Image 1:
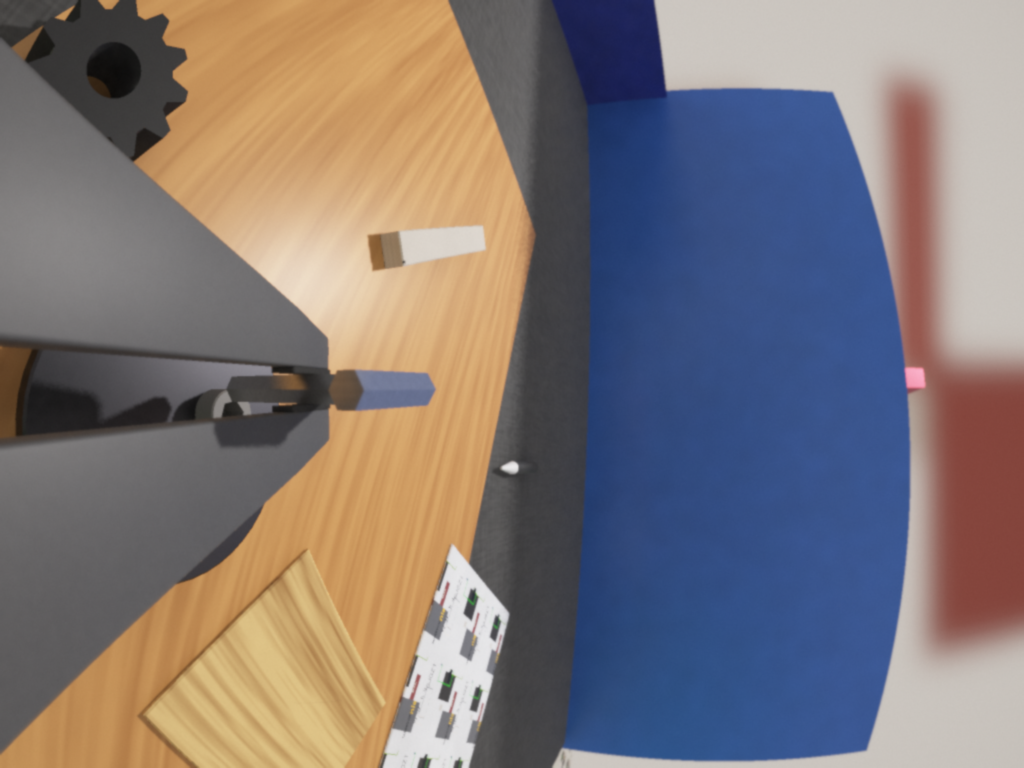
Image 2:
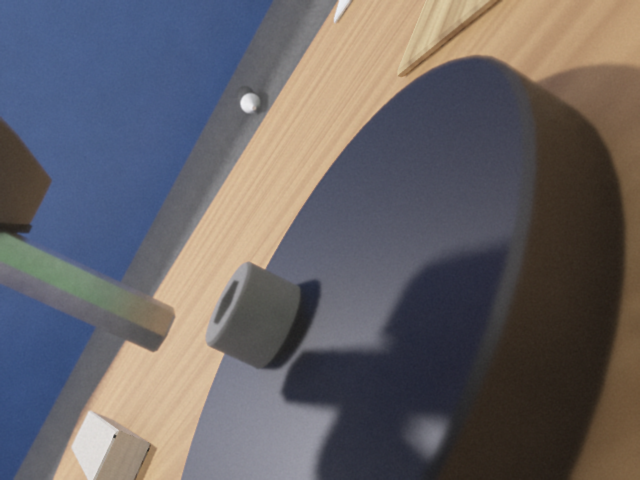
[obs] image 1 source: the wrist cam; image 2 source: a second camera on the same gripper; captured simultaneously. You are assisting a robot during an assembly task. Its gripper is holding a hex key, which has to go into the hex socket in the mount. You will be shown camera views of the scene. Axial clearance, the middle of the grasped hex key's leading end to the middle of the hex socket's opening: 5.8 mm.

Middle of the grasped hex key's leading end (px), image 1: (236, 388)
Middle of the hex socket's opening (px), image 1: (232, 415)
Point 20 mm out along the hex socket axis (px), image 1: (284, 417)
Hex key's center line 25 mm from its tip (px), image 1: (309, 389)
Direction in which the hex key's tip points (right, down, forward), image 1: [-0.95, 0.00, 0.32]
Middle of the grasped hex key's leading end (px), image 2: (166, 330)
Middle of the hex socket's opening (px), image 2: (226, 301)
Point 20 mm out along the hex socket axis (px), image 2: (89, 236)
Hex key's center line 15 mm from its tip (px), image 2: (58, 280)
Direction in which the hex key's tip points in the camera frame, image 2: [0.85, 0.45, 0.27]
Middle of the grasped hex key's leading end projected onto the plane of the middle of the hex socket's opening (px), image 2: (206, 349)
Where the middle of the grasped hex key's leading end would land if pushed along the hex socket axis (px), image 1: (222, 389)
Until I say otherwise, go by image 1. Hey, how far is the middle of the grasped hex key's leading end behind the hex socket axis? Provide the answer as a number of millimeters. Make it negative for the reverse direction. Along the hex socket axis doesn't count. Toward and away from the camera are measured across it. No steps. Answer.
-3.3
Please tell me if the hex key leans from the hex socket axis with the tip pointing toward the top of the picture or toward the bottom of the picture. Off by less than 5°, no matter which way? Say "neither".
neither
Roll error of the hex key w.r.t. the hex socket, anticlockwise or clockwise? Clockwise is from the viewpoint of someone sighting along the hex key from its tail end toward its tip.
Clockwise
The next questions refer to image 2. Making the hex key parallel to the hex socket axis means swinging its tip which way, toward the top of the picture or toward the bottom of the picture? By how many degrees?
0°
